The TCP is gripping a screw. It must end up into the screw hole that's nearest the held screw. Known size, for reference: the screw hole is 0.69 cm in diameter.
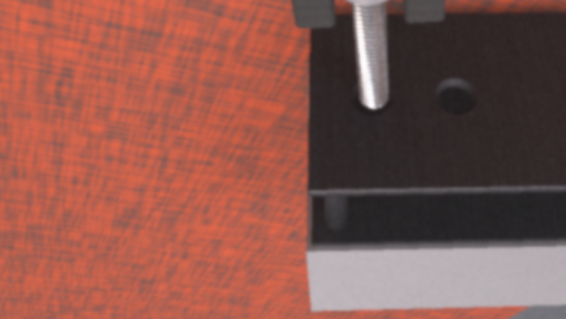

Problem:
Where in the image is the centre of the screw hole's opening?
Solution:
[371, 97]
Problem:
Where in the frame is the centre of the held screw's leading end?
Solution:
[373, 96]
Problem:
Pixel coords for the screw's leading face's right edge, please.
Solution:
[388, 97]
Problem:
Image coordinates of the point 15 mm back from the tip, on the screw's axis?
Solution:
[371, 52]
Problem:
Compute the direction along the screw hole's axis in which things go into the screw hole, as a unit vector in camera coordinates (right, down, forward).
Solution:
[-0.02, 0.60, 0.80]
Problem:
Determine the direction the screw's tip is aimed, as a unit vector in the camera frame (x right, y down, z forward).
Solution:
[0.05, 0.60, 0.80]
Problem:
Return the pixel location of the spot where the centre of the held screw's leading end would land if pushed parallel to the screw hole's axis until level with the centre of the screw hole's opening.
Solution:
[373, 101]
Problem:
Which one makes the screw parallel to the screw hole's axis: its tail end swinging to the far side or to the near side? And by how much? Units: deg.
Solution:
0°
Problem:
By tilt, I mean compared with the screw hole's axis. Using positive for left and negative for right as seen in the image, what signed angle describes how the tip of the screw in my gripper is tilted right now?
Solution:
-4°
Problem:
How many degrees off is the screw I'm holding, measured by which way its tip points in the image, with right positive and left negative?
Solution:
4°
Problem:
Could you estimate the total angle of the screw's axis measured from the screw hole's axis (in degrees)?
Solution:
4
